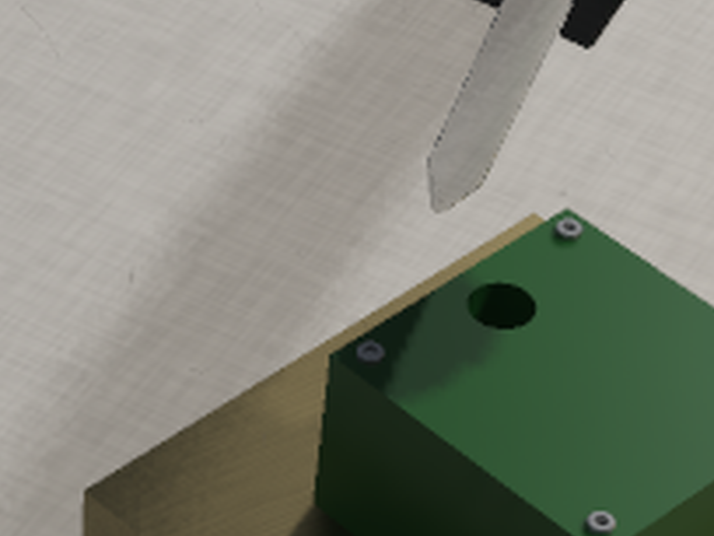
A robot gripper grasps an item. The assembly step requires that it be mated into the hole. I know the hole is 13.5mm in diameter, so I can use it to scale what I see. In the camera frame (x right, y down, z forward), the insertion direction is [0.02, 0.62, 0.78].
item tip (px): [437, 208]
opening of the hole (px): [501, 305]
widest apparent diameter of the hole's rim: 70 px
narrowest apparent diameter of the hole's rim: 46 px
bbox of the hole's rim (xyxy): [467, 282, 536, 329]
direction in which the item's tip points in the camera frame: [-0.20, 0.55, 0.81]
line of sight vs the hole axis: 48.7°
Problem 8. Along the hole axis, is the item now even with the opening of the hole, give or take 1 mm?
yes
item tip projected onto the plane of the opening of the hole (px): [437, 210]
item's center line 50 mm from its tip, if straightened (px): [467, 2]
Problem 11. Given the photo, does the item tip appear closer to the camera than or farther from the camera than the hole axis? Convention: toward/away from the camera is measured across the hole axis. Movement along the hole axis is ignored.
farther
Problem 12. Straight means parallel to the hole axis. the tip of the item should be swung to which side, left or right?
right
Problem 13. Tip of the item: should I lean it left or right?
Right.
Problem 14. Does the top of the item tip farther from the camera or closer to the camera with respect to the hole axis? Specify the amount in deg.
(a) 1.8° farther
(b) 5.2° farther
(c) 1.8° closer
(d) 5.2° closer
c
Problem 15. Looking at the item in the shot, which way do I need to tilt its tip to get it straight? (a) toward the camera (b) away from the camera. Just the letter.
a
